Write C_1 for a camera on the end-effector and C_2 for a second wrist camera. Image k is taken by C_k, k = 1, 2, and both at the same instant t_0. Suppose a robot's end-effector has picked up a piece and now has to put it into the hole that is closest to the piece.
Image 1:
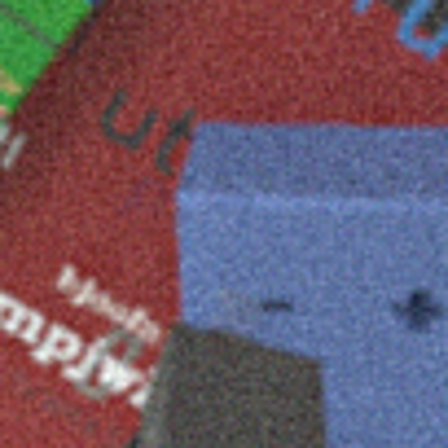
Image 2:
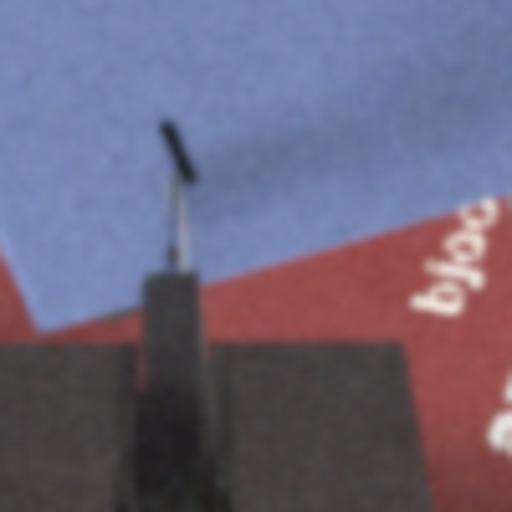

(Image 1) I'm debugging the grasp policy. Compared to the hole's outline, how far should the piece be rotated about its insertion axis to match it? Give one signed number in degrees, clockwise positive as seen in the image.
-15°

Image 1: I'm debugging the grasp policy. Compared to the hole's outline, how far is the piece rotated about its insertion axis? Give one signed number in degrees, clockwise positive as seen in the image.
15°

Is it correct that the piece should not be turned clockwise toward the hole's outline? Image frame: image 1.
Yes

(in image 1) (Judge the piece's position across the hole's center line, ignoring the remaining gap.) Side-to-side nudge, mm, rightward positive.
4.2 mm

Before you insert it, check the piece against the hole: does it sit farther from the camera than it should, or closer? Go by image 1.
Closer
